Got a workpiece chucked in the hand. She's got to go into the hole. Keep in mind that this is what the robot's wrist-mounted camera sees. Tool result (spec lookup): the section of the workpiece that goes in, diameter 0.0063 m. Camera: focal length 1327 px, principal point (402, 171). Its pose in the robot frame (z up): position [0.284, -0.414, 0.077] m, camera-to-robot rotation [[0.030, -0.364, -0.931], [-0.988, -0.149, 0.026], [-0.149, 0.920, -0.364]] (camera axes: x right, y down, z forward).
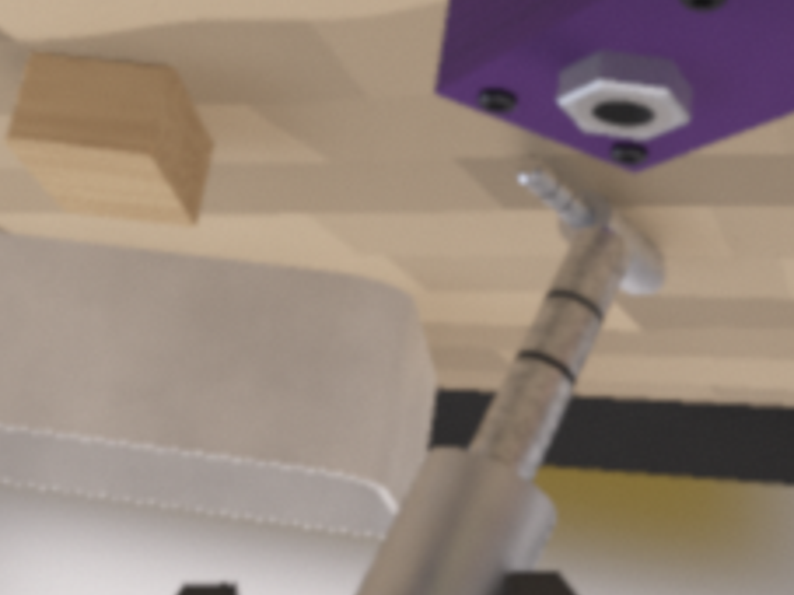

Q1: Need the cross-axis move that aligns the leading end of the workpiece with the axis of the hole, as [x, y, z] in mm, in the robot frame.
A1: [-0.9, -0.6, 0.0]
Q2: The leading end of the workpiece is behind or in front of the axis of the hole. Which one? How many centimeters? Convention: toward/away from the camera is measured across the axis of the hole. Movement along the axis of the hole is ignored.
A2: In front, 0.10 cm
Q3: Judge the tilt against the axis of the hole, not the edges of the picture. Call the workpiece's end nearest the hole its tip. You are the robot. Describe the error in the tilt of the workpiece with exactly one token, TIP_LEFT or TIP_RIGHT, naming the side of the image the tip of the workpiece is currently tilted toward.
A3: TIP_RIGHT
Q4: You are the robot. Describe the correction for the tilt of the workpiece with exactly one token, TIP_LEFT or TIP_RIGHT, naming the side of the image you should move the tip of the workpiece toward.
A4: TIP_LEFT
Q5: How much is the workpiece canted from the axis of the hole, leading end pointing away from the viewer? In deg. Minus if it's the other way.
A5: 15
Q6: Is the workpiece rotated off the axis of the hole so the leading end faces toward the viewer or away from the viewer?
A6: Away
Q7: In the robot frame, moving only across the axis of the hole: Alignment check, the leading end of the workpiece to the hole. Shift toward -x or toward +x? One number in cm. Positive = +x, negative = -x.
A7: -0.09
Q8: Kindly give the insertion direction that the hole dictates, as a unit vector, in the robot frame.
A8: [0.00, 0.00, -1.00]
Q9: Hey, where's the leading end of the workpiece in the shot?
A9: (606, 240)
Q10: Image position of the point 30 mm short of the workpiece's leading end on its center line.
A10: (489, 489)
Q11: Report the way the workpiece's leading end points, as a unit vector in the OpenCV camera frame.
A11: [0.44, -0.74, 0.52]
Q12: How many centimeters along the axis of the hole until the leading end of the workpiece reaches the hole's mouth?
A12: 1.50 cm
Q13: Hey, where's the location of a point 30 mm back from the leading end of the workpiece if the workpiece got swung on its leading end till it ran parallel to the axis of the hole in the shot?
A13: (577, 535)
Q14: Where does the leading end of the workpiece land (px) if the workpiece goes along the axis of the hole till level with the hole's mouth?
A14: (619, 109)
